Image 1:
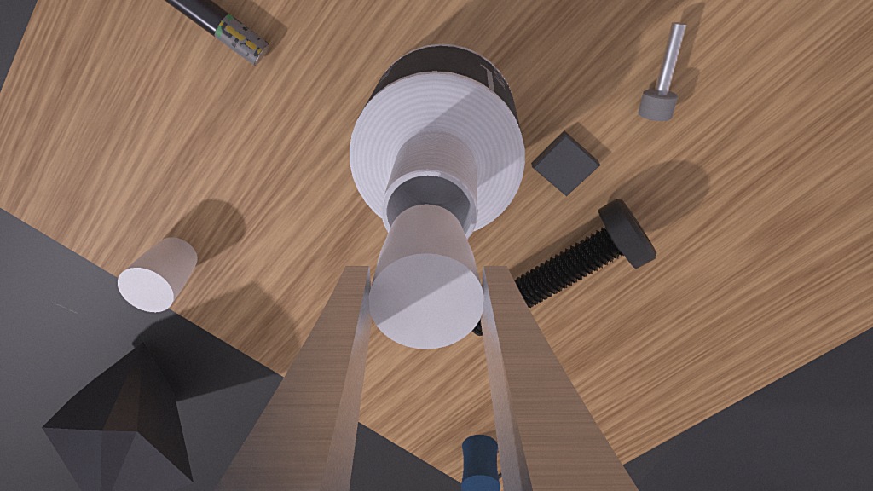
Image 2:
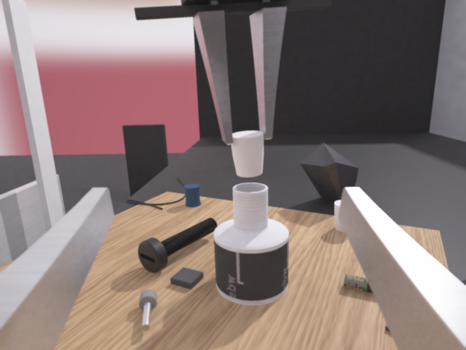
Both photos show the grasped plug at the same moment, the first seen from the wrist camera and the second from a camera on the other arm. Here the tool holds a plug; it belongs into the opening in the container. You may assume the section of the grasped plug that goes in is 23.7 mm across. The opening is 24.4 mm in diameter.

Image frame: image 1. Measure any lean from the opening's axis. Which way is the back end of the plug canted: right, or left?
It's canted right.
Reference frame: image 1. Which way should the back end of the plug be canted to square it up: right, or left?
It should be canted left.
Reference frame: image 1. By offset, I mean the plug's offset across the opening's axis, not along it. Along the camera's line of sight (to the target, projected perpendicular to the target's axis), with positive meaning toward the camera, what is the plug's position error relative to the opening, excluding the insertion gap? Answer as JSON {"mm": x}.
{"mm": -1.1}
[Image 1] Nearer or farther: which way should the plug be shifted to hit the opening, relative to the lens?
Nearer
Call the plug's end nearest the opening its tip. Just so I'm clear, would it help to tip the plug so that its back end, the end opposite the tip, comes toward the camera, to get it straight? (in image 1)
No
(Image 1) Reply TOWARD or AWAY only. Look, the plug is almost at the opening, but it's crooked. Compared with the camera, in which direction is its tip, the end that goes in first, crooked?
AWAY
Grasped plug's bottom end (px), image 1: [426, 238]
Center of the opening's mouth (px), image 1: [429, 214]
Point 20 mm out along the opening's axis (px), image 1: [423, 252]
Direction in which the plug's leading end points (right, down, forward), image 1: [-0.02, -0.48, 0.88]
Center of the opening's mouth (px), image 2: [250, 187]
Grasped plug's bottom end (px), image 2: [249, 173]
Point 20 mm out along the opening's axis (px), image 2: [249, 162]
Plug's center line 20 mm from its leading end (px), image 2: [247, 147]
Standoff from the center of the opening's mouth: 11.4 mm
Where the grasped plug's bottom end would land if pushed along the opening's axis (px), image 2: [249, 187]
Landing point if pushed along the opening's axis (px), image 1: [429, 218]
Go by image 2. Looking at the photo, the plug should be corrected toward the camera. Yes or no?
Yes
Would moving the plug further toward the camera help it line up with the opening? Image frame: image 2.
Yes
